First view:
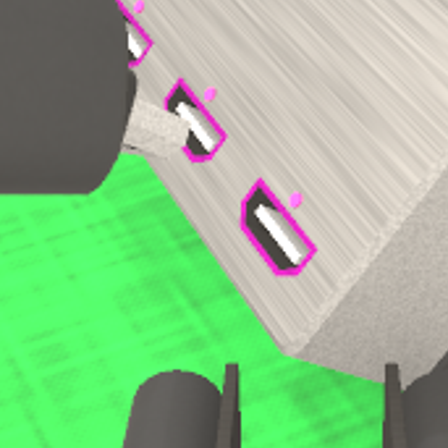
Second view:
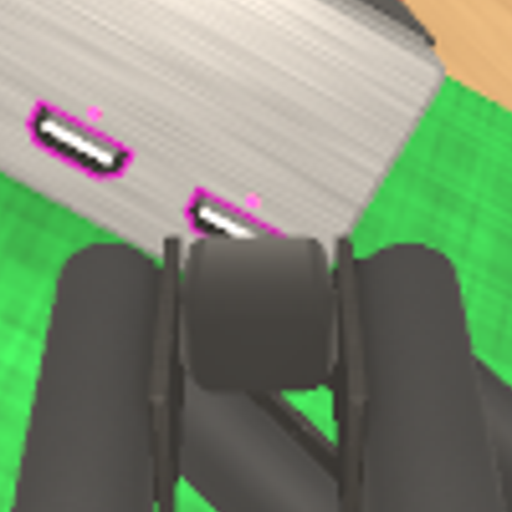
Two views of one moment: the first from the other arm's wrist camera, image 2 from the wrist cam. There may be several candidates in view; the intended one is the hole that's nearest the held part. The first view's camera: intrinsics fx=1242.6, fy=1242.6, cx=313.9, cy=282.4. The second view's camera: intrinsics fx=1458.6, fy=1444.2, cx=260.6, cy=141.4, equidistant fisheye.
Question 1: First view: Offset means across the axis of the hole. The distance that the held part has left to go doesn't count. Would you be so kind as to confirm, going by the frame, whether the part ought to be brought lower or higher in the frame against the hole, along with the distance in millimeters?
Lower, 5 mm
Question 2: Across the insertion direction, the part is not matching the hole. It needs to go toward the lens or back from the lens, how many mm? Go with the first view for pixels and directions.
Back from the lens, 2 mm.
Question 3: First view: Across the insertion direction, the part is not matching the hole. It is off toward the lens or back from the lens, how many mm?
Toward the lens, 2 mm.
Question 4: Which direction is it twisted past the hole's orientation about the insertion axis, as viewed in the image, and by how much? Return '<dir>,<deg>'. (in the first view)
counterclockwise,30
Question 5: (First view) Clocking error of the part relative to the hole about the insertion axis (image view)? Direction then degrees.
CCW 30 deg
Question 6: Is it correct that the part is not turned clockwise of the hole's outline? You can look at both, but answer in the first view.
Yes
